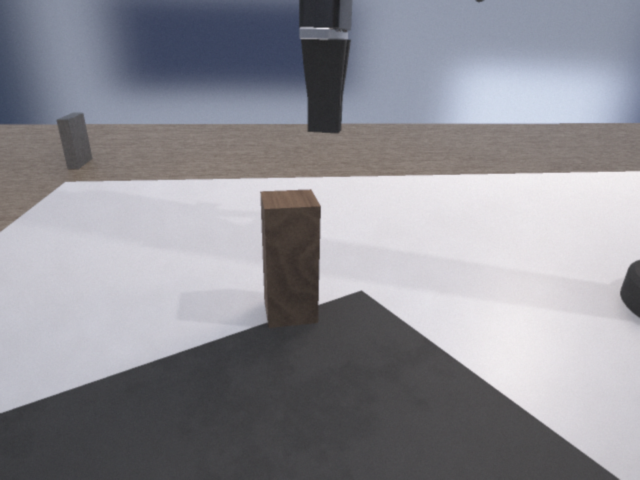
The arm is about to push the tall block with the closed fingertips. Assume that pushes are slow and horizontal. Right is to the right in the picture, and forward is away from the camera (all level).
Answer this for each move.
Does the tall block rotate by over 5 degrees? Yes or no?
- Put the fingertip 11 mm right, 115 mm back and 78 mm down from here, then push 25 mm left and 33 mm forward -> Yes
